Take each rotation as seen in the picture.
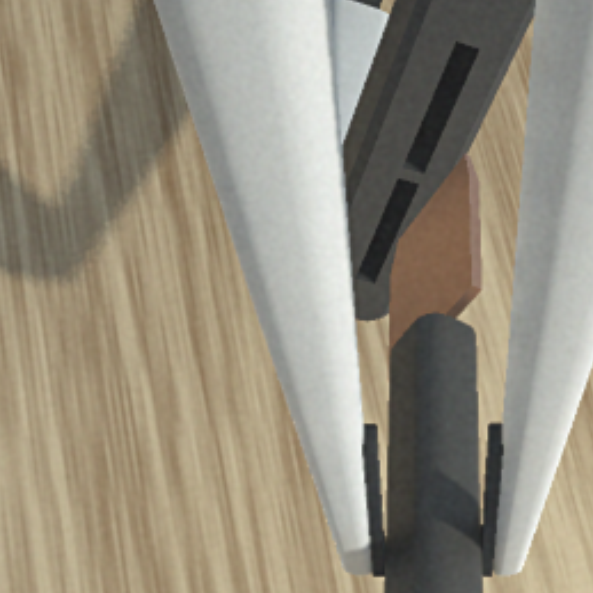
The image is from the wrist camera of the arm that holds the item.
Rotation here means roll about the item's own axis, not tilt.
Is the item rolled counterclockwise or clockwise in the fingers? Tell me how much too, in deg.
32 degrees clockwise
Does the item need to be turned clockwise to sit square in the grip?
No
